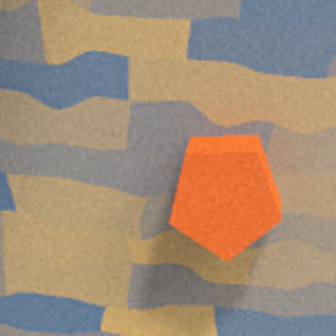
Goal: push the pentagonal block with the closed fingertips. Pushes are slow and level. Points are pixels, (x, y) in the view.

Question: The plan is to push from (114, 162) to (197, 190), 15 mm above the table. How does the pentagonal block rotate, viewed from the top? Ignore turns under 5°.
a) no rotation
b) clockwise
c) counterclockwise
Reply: a
